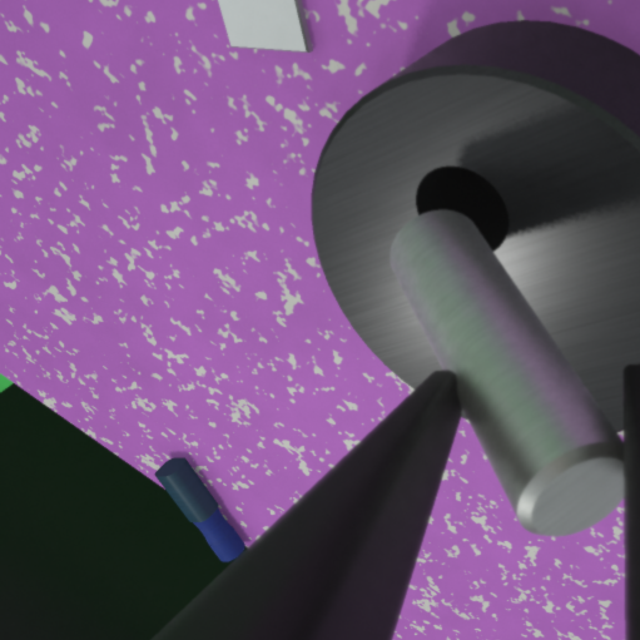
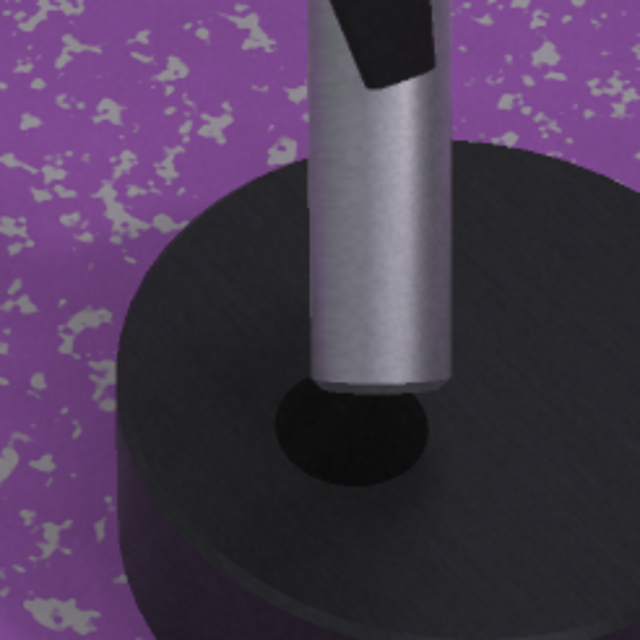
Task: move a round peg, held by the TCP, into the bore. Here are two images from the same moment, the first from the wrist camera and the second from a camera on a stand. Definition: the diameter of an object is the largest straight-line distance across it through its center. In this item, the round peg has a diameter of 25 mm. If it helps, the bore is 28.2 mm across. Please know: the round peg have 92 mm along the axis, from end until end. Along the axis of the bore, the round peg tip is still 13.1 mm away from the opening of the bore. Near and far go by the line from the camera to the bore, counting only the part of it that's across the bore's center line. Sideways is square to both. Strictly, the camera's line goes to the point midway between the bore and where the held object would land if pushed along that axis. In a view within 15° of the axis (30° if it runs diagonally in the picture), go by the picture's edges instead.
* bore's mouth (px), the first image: (461, 212)
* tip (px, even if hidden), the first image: (434, 247)
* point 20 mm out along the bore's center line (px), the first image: (429, 248)
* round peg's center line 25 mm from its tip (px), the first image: (464, 299)
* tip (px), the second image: (381, 387)
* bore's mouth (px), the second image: (351, 426)
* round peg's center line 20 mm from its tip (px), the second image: (380, 274)
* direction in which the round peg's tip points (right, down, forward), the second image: [0.01, 0.98, 0.22]
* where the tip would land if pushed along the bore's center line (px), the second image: (376, 435)
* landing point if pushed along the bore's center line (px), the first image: (454, 224)

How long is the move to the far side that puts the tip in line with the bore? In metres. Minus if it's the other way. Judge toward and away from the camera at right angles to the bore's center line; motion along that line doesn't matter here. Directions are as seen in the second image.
0.002

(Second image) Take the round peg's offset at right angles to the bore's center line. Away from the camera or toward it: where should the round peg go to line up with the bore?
Away from it

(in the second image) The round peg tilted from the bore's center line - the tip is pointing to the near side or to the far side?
near side

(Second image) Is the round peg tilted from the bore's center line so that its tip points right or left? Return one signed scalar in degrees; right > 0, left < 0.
5.9

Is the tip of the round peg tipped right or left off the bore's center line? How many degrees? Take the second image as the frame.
5.9° right
